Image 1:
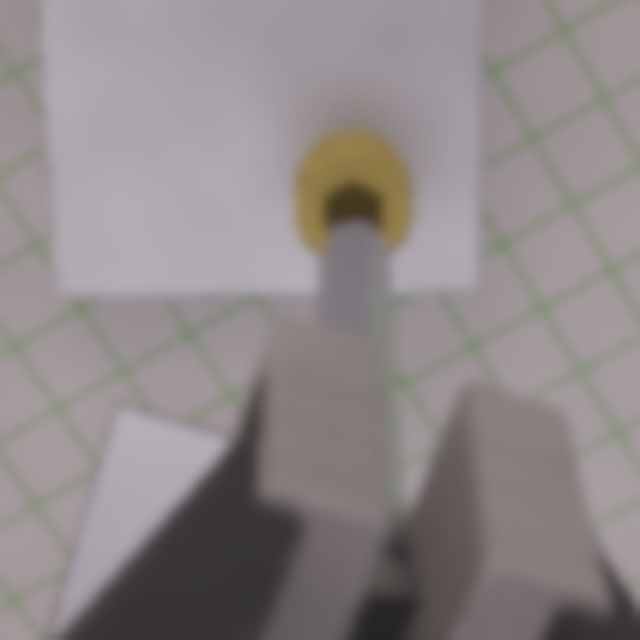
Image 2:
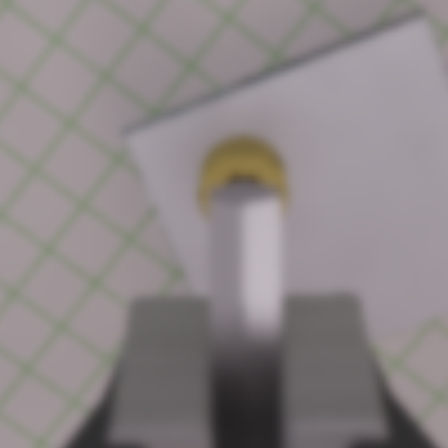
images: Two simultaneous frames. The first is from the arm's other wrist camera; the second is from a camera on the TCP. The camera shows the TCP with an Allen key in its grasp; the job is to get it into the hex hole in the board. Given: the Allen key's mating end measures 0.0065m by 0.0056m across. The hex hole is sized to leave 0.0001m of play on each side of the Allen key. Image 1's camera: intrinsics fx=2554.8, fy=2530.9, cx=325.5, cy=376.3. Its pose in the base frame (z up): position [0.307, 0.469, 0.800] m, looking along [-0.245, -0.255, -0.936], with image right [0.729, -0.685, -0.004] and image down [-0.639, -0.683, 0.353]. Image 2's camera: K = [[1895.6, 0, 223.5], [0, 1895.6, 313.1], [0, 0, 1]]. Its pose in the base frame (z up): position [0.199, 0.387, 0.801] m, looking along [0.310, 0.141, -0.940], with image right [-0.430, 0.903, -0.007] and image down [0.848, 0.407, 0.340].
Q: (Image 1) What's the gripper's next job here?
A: Roll the Allen key 21° counterclockwise, as seen from its rear end. Then push it straight in.
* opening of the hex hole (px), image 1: (353, 213)
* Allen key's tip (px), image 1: (353, 250)
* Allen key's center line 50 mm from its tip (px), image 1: (358, 457)
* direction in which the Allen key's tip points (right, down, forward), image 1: [0.00, -0.35, 0.94]
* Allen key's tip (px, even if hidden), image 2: (243, 224)
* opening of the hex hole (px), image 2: (243, 196)
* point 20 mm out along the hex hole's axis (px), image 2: (243, 245)
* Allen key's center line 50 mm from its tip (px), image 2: (246, 380)
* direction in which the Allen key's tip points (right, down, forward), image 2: [0.00, -0.35, 0.94]
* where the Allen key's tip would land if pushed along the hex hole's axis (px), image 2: (243, 196)
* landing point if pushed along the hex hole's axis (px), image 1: (353, 213)
